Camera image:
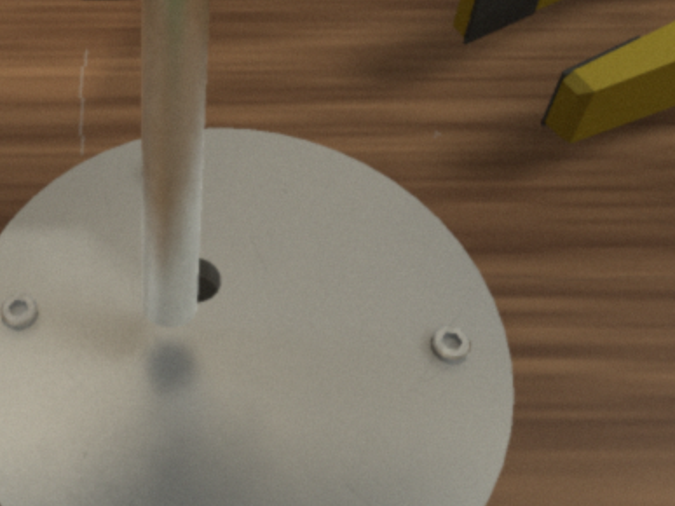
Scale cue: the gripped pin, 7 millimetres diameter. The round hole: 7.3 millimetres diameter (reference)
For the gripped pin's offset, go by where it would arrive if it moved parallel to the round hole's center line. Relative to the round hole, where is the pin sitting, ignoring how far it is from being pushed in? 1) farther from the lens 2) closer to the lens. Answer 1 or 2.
2
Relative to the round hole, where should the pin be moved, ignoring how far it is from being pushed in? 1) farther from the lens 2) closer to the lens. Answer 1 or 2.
1
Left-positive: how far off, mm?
3 mm
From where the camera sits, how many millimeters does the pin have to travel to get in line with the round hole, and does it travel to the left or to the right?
3 mm, to the right
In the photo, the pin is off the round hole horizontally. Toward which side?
The left side
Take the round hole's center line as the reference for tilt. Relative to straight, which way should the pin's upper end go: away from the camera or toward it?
Its upper end should go toward the camera.
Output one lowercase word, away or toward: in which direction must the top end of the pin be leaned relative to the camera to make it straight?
toward
